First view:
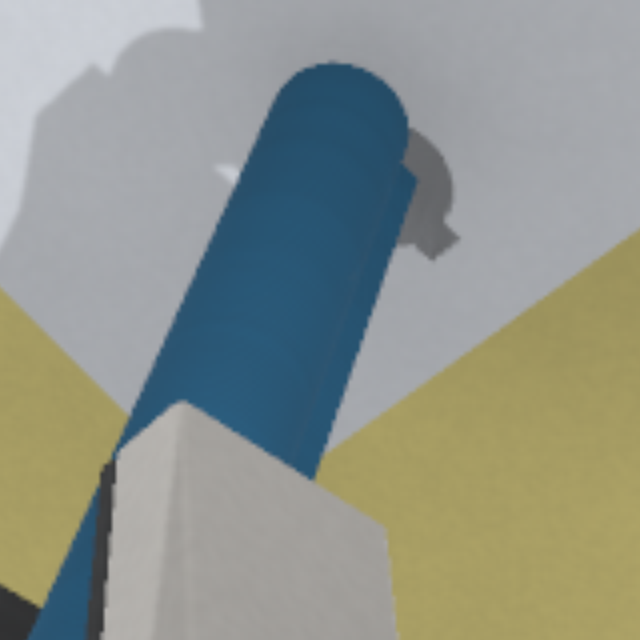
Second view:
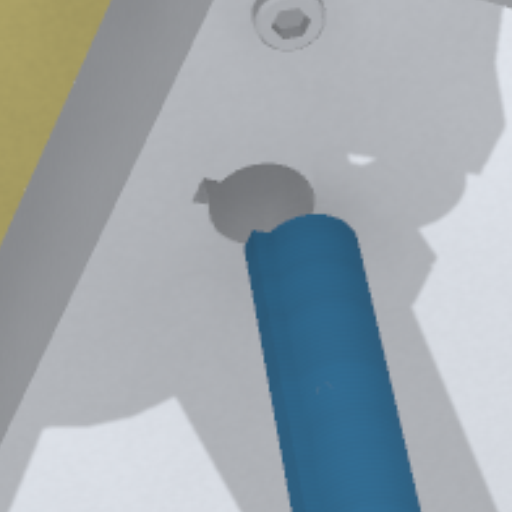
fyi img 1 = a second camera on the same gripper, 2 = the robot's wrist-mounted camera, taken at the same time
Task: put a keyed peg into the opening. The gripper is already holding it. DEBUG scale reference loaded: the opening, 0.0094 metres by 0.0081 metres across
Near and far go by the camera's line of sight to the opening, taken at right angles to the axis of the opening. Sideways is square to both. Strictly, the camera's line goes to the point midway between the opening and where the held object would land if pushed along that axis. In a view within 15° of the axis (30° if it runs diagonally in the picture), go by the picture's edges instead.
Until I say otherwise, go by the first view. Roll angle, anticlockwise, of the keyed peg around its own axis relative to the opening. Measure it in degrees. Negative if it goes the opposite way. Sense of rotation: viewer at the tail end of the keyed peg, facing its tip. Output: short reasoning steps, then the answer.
Across its tip, its midline runs from (281, 69) to (398, 180)
Matched to the opening, that would run from (284, 67) to (395, 183)
So it's rolled about 3° anticlockwise
Answer: 3

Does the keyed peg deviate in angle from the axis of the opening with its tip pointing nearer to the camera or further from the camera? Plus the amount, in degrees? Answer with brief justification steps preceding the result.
Tip at (340, 125)
30 mm back along its center line: (227, 402)
If it were straight, that would be at (198, 427)
The difference has a component of 33.3 px nearer to the camera
At about 17.44 px/mm, that's 33.3 / 17.44 = 1.9 mm
Its tail end leans asin(1.9 / 30) = 4° that way, so its tip points further from the camera
Answer: 4 degrees further

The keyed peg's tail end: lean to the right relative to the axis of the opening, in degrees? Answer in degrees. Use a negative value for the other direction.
1

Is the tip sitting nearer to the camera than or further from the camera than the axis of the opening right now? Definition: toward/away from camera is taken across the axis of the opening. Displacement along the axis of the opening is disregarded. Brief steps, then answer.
The first view: tip at (340, 125), opening at (380, 184)
The second view: tip at (309, 247), opening at (261, 205)
Let g be the gap along the axis, d the offset away from the first view's camera, and s the offset to the right in the first view
s ≈ -3.4 mm
In the first view it looks -2.1 mm out along the axis: 0.53 g + 0.85 d + 0.01 s = -2.1
In the second view it looks 4.1 mm out along the axis: 0.65 g - 0.75 d - 0.12 s = 4.1
Solving: g = 1.7 mm, d = -3.5 mm
Answer: nearer
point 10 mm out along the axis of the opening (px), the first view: (340, 276)
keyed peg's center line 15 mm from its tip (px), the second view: (338, 387)
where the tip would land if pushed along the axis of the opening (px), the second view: (305, 234)
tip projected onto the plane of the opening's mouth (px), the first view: (346, 111)
